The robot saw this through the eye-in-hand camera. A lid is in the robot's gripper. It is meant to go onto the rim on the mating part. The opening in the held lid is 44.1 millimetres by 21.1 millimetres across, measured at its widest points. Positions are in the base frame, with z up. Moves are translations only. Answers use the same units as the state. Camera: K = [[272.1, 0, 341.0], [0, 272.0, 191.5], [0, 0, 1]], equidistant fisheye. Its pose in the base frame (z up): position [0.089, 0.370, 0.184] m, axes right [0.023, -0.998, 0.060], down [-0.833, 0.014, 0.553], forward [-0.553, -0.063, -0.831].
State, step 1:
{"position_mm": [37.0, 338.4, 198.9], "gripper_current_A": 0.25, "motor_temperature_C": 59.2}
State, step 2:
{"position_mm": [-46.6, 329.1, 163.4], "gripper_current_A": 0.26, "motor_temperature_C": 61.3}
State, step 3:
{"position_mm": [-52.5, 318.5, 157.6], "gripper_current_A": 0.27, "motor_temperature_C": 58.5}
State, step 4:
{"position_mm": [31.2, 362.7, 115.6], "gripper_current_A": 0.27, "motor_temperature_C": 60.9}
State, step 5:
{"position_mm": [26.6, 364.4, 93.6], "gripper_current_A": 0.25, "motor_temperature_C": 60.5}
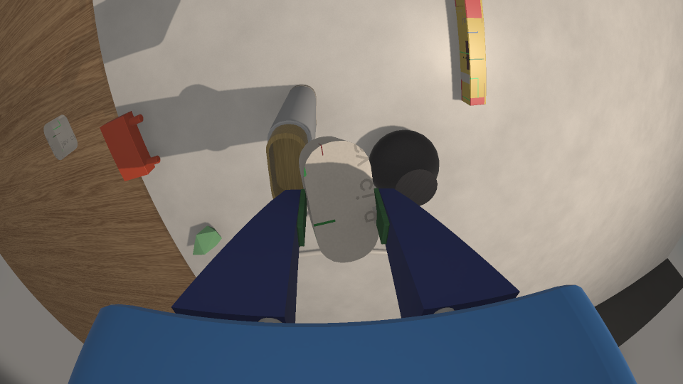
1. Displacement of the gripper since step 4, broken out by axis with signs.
[-4.6, 1.7, -22.0]
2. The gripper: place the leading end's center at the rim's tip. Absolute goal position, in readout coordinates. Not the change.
[27.0, 385.2, 80.1]
